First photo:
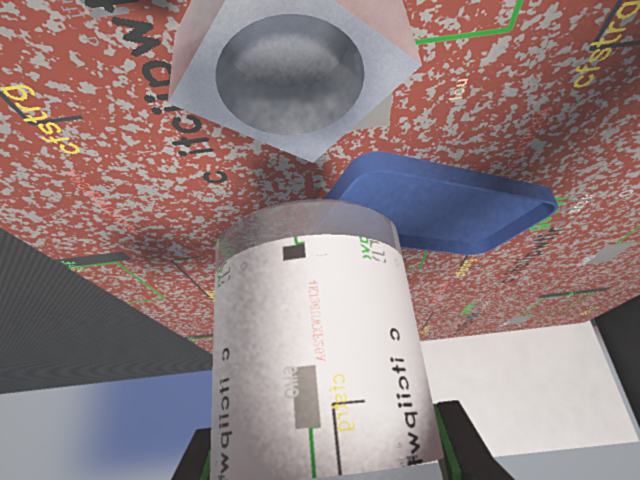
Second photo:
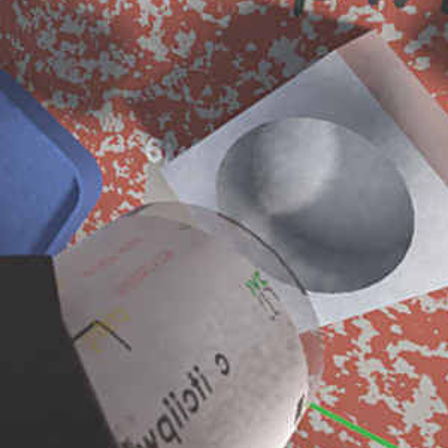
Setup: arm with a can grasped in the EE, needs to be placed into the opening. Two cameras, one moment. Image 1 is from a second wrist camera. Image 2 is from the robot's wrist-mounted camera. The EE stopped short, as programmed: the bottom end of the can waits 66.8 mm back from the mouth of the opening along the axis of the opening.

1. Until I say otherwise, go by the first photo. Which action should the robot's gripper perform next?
It's lined up and straight, so guide it straight in.
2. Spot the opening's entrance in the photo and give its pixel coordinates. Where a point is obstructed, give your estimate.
[291, 84]
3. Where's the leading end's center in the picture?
[307, 244]
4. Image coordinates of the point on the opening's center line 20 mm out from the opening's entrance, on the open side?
[294, 124]
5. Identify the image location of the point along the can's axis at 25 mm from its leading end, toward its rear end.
[314, 326]
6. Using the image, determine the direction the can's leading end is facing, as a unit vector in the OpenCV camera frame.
[-0.10, -0.89, 0.45]
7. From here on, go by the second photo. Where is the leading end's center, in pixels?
[197, 311]
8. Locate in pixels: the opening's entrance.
[304, 207]
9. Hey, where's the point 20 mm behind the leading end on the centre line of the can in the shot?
[150, 356]
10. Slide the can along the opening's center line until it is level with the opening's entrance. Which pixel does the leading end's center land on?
[303, 208]
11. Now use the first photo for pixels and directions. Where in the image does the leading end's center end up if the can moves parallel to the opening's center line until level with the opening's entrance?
[292, 84]
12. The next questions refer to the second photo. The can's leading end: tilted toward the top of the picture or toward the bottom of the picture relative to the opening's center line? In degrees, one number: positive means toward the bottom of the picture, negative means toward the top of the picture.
0
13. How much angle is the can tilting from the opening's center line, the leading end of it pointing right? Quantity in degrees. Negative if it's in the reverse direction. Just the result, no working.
0
